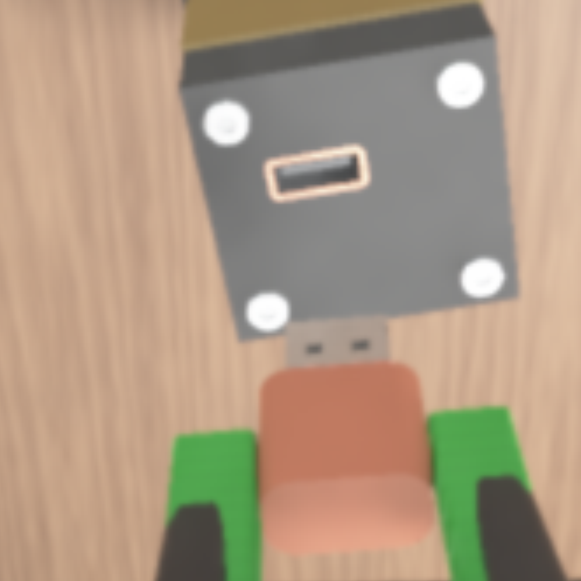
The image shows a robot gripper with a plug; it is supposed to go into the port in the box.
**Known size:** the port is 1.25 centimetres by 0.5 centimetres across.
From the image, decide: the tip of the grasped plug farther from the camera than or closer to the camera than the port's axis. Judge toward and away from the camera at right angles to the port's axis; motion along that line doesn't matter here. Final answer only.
farther

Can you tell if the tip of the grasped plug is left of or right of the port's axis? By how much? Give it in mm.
0.6 mm right

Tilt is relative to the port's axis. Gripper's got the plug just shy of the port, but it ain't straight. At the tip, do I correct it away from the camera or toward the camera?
Away

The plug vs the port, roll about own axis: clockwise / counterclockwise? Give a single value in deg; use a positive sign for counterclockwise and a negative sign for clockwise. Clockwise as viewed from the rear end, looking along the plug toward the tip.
-5
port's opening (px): (317, 173)
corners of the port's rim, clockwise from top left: (269, 165), (359, 150), (364, 182), (276, 196)
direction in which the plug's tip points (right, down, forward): [-0.03, -0.55, 0.83]
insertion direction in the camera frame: [-0.04, -0.51, 0.86]
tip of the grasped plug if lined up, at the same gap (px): (328, 300)
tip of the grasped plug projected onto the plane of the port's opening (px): (324, 202)
